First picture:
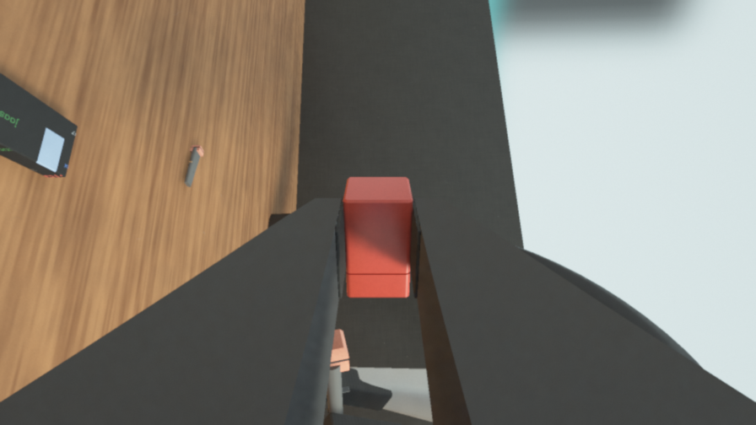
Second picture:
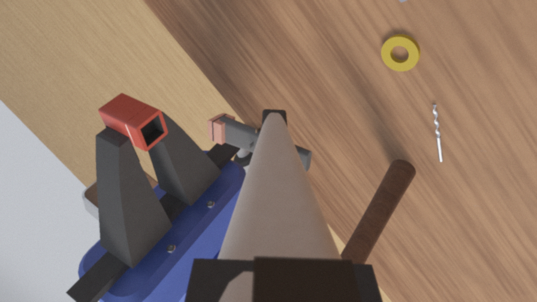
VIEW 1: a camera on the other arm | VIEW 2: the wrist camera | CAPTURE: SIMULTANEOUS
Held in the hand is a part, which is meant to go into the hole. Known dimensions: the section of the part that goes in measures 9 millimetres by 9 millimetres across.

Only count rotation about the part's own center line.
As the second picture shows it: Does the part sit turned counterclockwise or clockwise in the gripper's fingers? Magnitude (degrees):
0°
